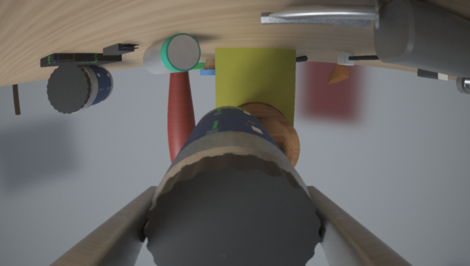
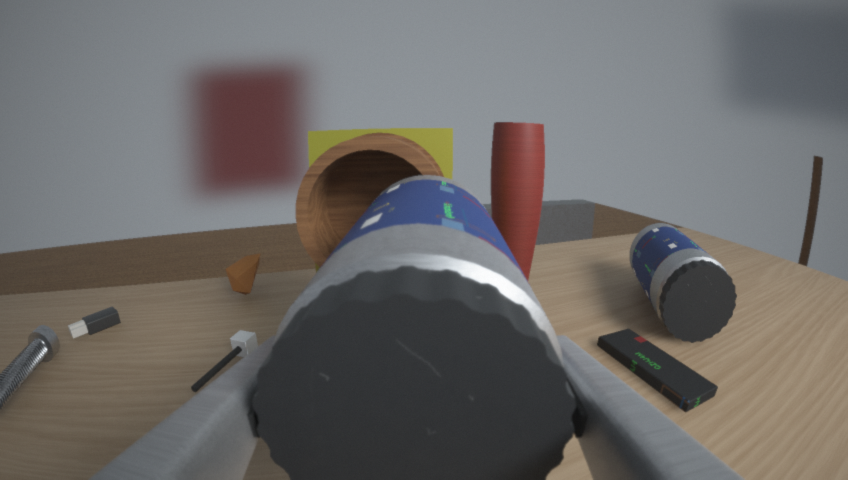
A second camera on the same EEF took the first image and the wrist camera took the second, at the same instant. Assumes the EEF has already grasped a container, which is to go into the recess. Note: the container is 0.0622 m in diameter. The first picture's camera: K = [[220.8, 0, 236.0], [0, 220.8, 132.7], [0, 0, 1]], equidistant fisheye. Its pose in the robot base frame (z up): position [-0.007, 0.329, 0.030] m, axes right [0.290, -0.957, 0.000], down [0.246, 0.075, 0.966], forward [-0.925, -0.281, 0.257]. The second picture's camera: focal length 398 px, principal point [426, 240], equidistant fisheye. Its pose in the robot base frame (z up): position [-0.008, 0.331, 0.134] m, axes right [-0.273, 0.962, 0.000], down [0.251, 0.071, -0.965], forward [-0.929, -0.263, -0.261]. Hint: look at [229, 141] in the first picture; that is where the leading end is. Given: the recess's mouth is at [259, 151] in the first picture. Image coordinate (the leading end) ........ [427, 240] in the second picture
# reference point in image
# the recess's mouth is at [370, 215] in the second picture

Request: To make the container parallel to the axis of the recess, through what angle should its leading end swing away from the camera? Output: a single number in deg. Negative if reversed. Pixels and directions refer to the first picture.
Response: -0.9
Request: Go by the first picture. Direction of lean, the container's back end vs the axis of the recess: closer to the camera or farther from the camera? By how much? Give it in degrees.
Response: Closer, 0.9°
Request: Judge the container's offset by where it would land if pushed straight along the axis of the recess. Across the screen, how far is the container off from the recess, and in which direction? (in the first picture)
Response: 25.3 mm to the left
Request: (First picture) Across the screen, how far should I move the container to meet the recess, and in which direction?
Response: 25.3 mm to the right
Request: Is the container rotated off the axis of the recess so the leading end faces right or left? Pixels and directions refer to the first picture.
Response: Left
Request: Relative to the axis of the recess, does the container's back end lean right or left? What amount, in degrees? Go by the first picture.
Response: Right, 2.0°
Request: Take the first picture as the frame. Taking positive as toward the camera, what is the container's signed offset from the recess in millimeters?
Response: +14.7 mm
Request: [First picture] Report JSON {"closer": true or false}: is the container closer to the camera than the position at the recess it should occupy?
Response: {"closer": true}
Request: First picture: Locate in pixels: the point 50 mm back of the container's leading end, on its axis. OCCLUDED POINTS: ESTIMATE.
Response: [229, 162]
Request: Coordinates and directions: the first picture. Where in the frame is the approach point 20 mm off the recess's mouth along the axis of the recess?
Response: [262, 159]
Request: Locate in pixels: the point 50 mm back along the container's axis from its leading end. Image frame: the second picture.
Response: [424, 279]
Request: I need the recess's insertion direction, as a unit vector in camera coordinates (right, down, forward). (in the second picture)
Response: [-0.01, -0.26, 0.97]
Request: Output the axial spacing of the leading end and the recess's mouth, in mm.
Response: 4.5 mm
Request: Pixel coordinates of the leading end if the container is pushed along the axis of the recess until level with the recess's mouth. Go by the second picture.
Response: [427, 237]
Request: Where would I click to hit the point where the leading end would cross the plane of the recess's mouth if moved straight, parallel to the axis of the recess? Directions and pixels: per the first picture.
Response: [229, 140]
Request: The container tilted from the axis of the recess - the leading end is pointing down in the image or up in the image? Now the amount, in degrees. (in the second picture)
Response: Up, 1.2°
